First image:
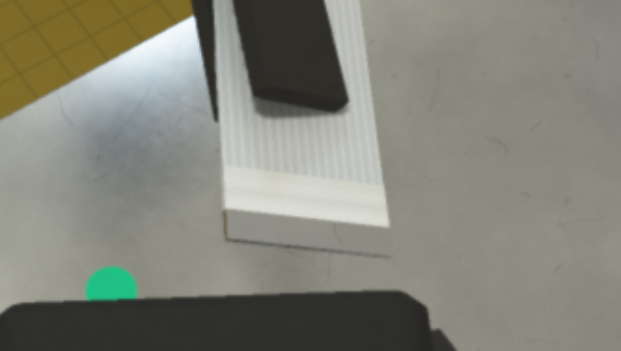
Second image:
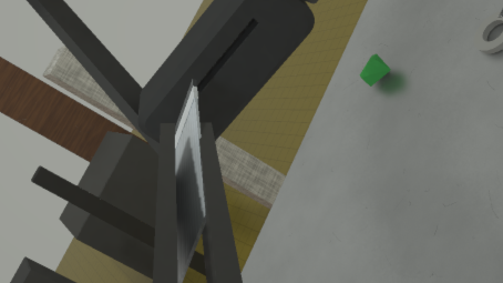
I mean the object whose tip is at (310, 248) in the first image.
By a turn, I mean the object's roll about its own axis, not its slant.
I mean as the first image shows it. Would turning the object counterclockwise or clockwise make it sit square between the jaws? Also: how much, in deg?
clockwise, 18°
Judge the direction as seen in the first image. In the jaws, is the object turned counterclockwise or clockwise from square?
counterclockwise
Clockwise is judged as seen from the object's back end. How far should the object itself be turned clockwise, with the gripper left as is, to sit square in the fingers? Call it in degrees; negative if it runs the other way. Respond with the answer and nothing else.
-18
